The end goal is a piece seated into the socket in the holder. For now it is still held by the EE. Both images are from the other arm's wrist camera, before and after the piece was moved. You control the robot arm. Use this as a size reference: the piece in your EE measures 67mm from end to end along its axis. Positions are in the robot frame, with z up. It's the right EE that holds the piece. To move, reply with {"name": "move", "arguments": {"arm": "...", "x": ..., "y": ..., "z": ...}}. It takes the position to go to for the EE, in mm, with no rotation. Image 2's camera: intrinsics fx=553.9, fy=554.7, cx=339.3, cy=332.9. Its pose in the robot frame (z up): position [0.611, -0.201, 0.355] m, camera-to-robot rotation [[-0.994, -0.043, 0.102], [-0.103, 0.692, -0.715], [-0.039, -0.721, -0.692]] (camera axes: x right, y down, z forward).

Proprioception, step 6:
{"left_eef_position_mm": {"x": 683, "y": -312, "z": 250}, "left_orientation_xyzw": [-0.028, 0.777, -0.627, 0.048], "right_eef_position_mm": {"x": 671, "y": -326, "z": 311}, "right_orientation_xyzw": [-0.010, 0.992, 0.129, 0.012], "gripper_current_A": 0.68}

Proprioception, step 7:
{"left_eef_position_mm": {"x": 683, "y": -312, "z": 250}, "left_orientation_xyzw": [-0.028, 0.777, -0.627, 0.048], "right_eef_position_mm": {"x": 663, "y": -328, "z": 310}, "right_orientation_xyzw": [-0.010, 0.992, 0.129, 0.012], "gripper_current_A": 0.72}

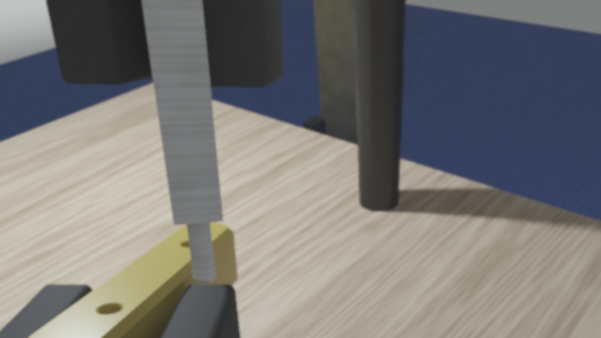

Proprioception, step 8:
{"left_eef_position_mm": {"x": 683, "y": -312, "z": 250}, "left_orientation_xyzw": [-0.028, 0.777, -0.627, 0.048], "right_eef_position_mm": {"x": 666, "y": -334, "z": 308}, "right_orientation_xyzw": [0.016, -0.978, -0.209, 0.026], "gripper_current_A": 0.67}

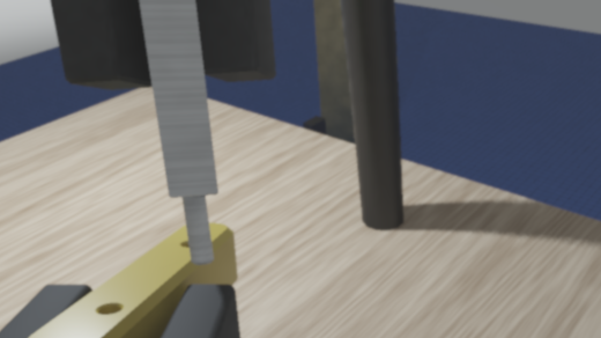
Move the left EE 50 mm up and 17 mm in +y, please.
{"name": "move", "arguments": {"arm": "left", "x": 683, "y": -295, "z": 300}}

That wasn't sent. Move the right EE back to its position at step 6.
{"name": "move", "arguments": {"arm": "right", "x": 671, "y": -326, "z": 311}}
